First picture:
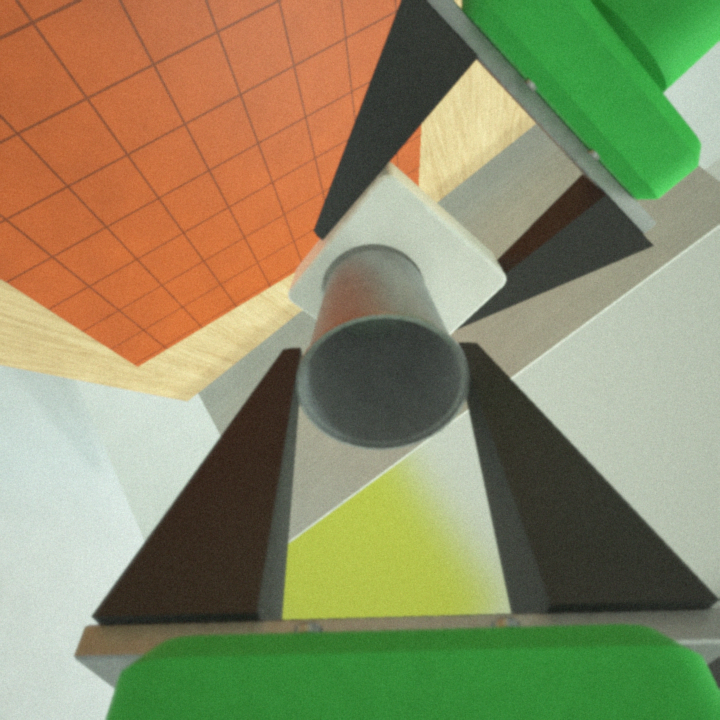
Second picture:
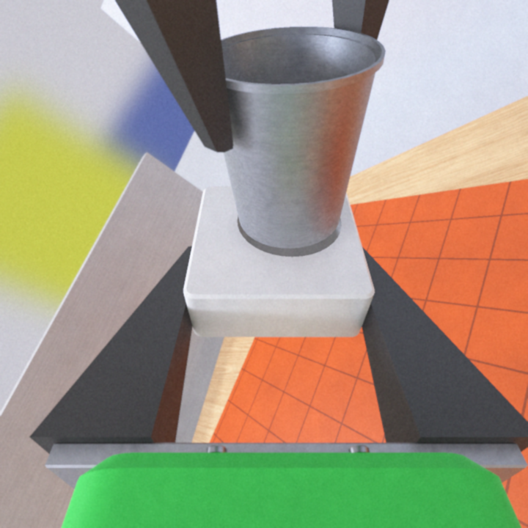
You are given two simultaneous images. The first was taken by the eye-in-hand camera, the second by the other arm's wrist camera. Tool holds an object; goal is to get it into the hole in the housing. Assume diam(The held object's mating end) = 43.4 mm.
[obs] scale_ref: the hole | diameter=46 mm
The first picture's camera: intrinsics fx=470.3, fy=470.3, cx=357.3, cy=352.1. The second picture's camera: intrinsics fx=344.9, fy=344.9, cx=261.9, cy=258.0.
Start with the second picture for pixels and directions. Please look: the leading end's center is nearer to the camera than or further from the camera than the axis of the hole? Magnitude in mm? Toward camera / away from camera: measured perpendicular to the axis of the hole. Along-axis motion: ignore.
nearer, 1.0 mm
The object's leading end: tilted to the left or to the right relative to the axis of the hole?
right
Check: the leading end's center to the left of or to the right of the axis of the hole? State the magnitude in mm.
left, 0.2 mm
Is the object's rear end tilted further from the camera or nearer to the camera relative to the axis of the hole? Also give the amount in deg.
0°
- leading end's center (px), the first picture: (375, 297)
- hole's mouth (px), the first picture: (372, 294)
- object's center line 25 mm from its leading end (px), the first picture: (377, 328)
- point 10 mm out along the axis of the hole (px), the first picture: (372, 304)
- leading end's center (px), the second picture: (289, 213)
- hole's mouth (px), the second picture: (289, 219)
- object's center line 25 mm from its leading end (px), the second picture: (289, 161)
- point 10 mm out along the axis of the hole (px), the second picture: (290, 201)
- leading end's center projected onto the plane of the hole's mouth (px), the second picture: (288, 221)
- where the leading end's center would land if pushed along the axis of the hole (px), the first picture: (375, 293)
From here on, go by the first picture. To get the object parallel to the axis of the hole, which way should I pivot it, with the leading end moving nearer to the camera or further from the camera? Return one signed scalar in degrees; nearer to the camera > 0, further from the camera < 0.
-2
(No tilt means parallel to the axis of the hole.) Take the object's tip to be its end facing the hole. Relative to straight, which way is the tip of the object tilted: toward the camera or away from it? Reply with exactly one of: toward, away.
toward
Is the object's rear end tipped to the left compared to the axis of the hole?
no
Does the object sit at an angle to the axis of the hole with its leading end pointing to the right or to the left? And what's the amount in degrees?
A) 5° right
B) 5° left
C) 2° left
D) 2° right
C
